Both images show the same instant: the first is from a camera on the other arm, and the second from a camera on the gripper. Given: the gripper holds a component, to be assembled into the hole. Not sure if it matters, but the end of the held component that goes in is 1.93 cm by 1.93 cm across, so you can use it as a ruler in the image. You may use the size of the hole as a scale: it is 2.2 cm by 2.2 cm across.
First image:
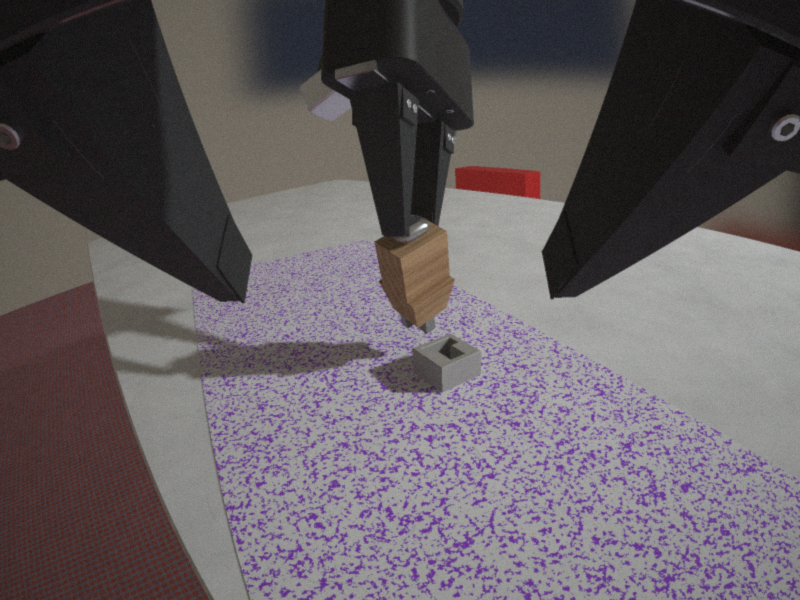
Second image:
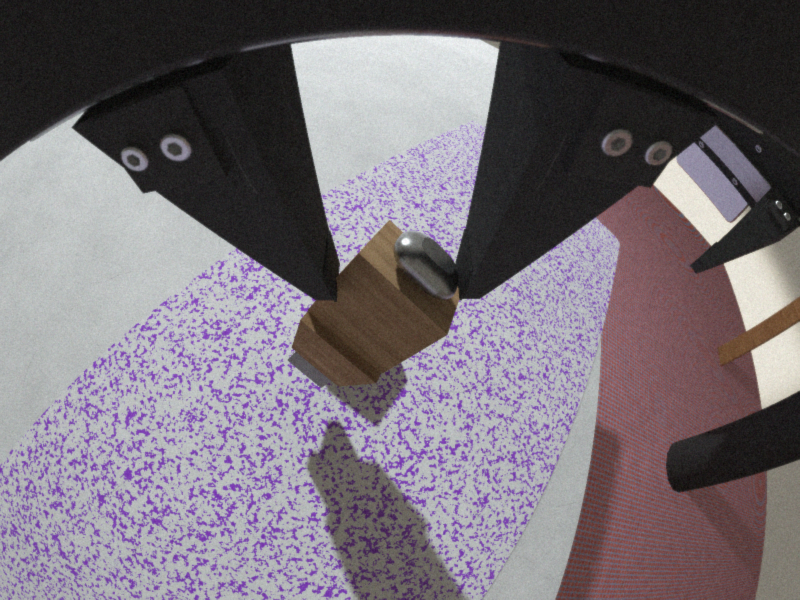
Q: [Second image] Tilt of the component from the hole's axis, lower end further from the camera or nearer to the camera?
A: Nearer
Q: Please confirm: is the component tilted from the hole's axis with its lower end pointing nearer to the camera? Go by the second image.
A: Yes
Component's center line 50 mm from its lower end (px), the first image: (414, 267)
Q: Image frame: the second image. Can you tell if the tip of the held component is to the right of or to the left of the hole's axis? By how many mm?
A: Left, 14.2 mm
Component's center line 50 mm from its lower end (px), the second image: (374, 308)
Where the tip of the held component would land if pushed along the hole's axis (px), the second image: (313, 362)
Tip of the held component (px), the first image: (421, 324)
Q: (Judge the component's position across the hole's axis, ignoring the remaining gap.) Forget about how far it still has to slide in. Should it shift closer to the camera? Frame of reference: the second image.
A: No
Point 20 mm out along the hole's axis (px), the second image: (370, 301)
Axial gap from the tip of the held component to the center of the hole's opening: 3.2 mm
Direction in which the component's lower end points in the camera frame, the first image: [0.12, 0.72, 0.68]
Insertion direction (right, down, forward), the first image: [0.07, 0.92, 0.39]
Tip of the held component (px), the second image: (313, 359)
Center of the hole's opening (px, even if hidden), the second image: (361, 320)
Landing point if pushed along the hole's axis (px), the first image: (422, 328)
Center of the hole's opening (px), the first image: (446, 349)
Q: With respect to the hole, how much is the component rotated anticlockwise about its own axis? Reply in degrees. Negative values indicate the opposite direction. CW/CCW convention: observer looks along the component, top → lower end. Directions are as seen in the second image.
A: 5
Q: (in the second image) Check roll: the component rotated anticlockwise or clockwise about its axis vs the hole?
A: Anticlockwise
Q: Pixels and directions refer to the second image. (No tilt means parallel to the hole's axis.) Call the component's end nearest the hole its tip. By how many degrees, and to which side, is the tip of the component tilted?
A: 17° to the left
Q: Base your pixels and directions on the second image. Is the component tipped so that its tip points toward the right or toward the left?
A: Its tip points toward the left.
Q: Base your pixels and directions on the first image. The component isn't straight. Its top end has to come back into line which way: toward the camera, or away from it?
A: away
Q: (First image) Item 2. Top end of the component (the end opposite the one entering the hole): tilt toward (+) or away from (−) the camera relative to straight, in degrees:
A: 20°
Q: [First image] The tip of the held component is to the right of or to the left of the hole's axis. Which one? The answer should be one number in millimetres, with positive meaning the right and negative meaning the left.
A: -15.3
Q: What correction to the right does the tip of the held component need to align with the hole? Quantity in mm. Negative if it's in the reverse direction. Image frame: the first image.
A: 15.3
